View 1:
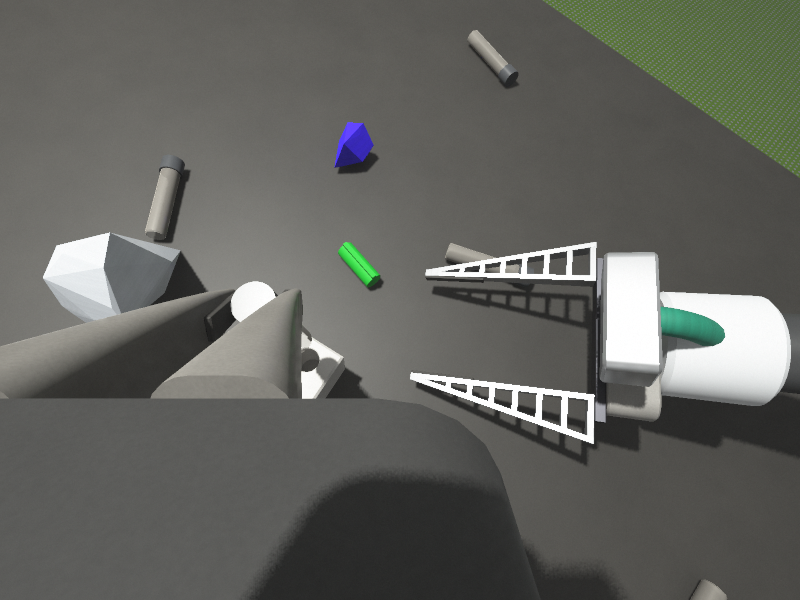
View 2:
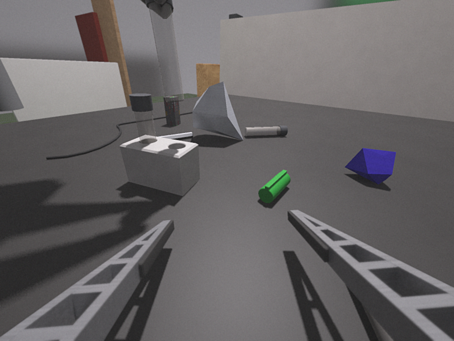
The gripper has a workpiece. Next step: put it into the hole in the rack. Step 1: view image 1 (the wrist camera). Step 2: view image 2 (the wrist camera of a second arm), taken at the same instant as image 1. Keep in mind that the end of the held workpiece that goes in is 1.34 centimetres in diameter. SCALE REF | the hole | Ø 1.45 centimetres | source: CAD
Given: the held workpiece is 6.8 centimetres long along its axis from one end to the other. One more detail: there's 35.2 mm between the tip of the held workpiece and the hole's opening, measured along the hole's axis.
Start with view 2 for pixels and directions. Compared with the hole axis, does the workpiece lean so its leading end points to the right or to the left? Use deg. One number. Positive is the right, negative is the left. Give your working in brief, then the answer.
Leading end at [175, 101]
50 mm back along its center line: [161, 18]
If it were straight, that would be at [166, 16]
The difference has a component of 5.5 px to the left
At about 1.67 px/mm, that's 5.5 / 1.67 = 3.3 mm
Its top leans asin(3.3 / 50) = 4° that way, so its leading end points to the right
So: +4
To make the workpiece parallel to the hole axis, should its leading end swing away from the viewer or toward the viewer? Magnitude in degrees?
6° away
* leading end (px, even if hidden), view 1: [299, 340]
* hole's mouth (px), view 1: [307, 359]
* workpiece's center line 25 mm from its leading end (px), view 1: [286, 329]
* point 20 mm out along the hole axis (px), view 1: [303, 351]
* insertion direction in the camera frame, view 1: [-0.10, 0.37, 0.92]
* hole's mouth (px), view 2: [176, 145]
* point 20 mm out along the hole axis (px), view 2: [174, 121]
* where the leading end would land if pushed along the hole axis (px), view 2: [179, 145]
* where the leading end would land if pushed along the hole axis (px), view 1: [307, 356]
